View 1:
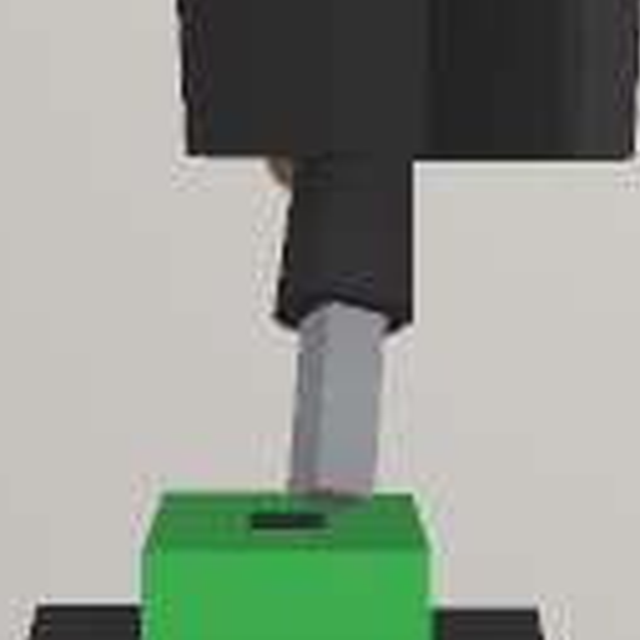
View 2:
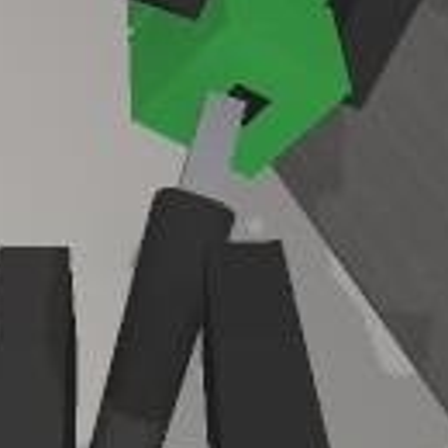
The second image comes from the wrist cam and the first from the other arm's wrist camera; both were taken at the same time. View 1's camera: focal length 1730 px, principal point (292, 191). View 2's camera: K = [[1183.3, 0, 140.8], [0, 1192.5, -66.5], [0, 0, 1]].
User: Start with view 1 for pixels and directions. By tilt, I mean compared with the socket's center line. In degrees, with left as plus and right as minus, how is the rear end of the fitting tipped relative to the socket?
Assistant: -4°
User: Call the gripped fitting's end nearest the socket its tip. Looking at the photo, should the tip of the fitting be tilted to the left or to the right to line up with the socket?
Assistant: To the right.
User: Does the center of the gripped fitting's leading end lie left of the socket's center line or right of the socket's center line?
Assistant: right
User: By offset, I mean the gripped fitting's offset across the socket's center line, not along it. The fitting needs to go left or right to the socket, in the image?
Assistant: Left
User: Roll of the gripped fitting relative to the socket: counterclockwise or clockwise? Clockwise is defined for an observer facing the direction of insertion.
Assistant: counterclockwise
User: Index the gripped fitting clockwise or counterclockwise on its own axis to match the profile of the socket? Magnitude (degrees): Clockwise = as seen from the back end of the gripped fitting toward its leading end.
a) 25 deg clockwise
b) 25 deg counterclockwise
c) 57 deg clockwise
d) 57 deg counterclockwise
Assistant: a
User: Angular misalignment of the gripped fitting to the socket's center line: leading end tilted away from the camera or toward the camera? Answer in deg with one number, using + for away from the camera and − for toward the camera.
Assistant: -26
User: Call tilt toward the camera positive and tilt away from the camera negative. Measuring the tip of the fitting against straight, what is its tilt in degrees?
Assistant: +26°
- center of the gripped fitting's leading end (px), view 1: (330, 498)
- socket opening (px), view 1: (287, 519)
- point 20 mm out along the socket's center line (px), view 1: (288, 173)
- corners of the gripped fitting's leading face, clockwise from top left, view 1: (286, 499), (316, 486), (374, 498), (344, 511)
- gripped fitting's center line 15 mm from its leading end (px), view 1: (347, 258)
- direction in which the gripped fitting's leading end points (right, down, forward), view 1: [-0.08, 0.91, -0.42]
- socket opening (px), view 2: (240, 105)
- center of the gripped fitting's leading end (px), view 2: (223, 103)
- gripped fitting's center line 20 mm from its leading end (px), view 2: (166, 303)
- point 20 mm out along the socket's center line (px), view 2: (265, 275)
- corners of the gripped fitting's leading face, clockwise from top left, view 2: (209, 88), (246, 101), (238, 117), (201, 104)
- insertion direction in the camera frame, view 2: [-0.04, -0.60, 0.80]
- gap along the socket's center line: 1 mm
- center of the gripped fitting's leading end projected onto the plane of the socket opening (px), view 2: (222, 93)
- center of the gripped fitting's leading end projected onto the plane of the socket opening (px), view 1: (330, 520)
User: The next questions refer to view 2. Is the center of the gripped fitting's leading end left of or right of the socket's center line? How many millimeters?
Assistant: 2 mm left
